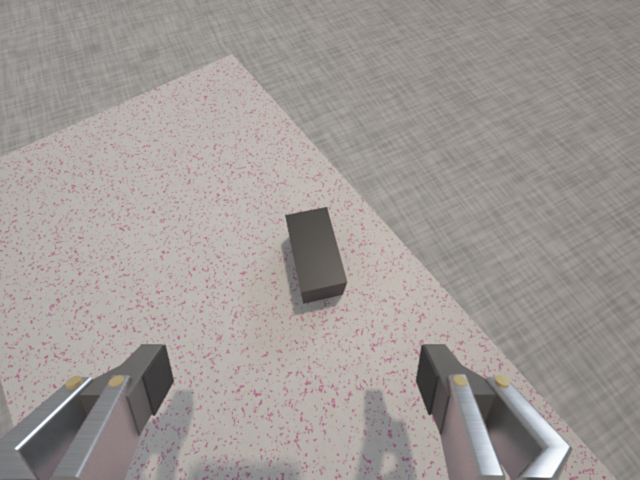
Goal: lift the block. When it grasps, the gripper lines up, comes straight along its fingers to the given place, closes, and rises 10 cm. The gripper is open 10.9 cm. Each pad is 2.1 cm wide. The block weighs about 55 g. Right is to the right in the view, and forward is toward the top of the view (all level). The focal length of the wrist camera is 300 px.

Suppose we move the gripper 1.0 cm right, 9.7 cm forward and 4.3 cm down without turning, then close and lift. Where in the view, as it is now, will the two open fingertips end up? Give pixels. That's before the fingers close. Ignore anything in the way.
(238, 214) and (395, 214)

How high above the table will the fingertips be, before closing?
3.6 cm

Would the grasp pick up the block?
Yes

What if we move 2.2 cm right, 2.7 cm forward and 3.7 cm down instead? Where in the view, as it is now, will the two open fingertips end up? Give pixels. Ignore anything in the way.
(245, 315) and (429, 315)

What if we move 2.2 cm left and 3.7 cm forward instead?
(140, 281) and (364, 281)

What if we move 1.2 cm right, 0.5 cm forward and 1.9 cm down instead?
(213, 353) and (429, 353)
